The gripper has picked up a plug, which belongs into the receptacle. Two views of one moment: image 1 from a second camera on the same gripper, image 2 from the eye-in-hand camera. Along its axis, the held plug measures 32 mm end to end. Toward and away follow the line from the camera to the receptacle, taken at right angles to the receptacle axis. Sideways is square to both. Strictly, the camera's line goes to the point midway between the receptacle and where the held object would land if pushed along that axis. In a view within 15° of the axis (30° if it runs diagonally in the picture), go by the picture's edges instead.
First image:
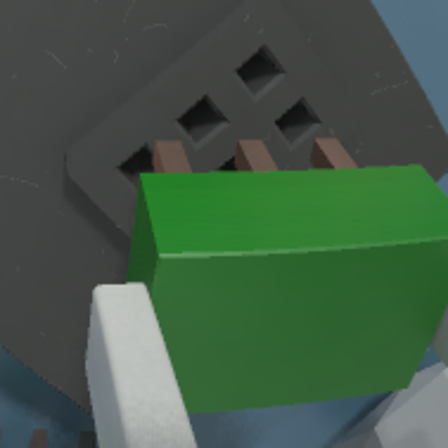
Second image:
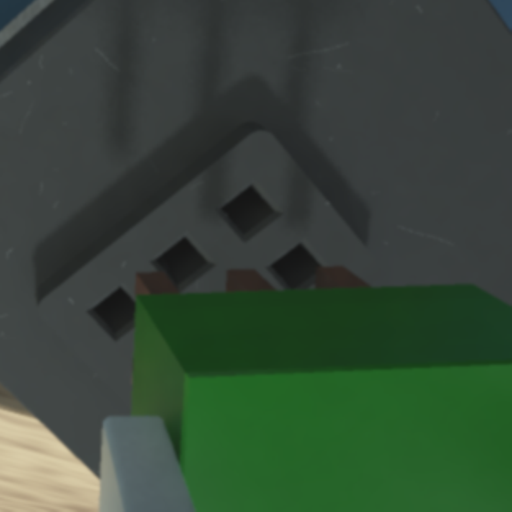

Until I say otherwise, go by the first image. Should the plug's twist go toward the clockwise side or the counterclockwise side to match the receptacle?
counterclockwise
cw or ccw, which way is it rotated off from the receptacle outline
cw
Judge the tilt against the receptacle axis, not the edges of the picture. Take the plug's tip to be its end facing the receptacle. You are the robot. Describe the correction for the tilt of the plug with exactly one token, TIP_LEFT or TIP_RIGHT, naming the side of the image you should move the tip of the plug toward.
TIP_LEFT
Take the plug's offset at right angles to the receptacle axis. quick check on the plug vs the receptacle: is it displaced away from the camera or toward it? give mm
away from the camera, 0.6 mm
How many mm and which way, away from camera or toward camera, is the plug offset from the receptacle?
0.6 mm away from the camera.
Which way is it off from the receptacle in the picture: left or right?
Left
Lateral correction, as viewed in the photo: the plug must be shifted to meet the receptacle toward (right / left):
Right
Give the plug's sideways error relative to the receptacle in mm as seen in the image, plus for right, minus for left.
-0.9 mm
